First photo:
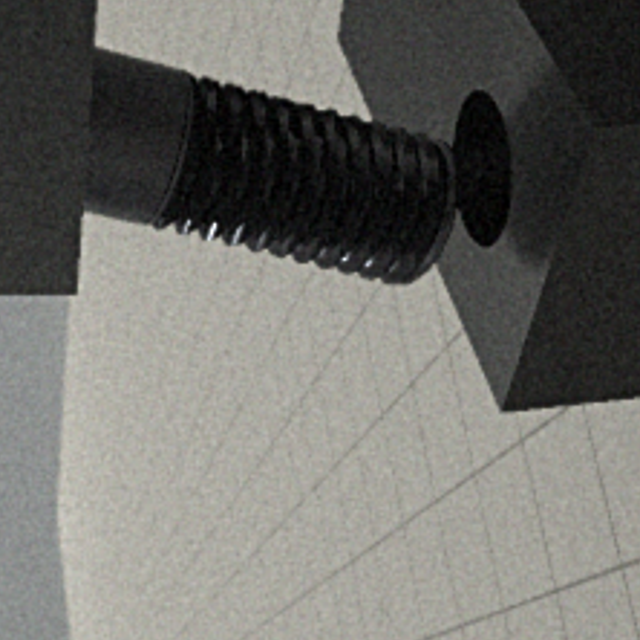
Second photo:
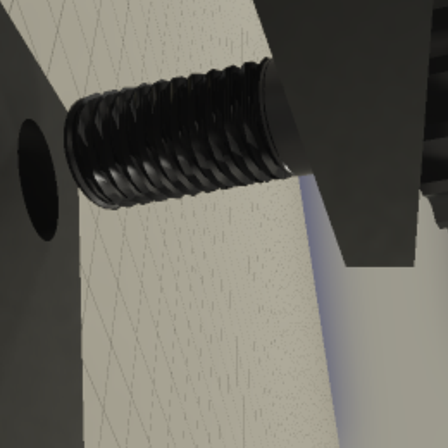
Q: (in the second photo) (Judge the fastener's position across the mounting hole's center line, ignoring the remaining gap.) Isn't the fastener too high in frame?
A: Yes
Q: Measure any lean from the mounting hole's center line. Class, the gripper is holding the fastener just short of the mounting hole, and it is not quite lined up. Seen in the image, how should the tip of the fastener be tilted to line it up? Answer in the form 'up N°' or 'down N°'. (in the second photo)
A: up 4°
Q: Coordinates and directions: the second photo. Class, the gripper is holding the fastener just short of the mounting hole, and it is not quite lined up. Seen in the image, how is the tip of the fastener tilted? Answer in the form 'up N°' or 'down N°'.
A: down 4°
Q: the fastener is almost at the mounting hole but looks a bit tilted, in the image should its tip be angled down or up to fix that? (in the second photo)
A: its tip should be angled up.
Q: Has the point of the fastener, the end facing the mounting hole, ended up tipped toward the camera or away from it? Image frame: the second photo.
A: Away from it
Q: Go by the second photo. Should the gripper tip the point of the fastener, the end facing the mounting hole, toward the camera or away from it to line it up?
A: Toward the camera
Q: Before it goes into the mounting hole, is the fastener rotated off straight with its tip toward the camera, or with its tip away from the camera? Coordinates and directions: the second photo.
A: It's rotated with its tip away from the camera.
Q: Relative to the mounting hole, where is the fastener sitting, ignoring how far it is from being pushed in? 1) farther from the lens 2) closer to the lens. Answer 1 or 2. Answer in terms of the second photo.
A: 1
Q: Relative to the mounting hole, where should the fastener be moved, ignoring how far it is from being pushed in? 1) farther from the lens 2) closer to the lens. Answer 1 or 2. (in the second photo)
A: 2
